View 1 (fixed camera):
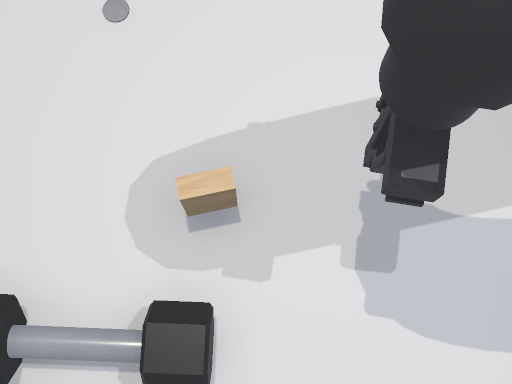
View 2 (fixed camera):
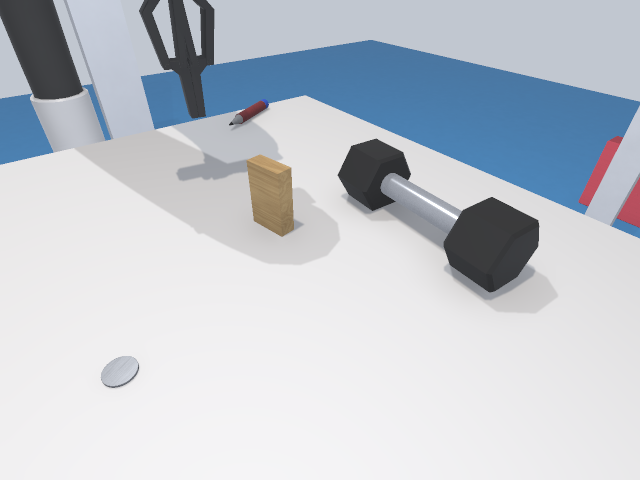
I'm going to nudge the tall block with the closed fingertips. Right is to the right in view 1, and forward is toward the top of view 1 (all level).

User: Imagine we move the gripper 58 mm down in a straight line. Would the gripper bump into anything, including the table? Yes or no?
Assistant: No
